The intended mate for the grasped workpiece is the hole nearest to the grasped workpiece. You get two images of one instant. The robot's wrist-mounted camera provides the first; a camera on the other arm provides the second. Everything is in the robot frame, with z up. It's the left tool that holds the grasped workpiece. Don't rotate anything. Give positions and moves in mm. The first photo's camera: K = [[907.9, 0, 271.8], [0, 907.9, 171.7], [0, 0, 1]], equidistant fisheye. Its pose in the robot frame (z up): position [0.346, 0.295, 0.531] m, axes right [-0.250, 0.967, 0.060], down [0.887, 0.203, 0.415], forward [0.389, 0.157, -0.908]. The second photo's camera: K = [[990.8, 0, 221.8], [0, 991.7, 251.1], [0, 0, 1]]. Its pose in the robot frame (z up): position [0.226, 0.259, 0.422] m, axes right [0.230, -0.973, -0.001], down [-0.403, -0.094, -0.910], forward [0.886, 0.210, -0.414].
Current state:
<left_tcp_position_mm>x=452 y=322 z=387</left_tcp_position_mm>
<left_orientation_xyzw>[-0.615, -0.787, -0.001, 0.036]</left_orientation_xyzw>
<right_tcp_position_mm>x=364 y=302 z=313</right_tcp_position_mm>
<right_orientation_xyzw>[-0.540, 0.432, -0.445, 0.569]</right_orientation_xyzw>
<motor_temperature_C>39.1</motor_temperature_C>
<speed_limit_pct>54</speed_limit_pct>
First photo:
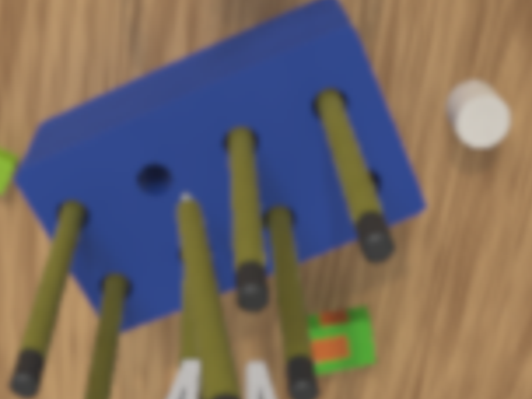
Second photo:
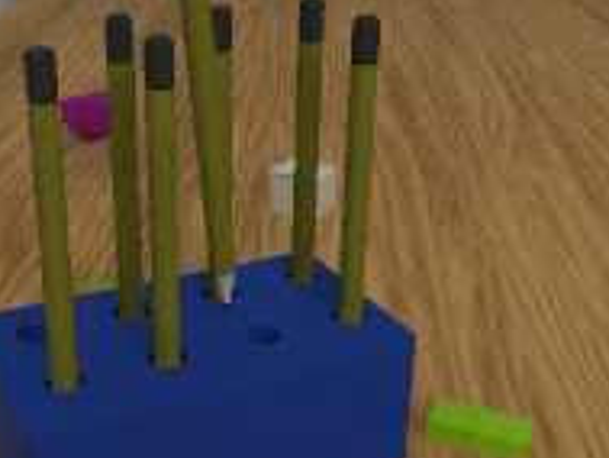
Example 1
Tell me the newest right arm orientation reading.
[-0.540, 0.432, -0.445, 0.569]
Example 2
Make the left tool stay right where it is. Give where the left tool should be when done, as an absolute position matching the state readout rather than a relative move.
x=452 y=322 z=387
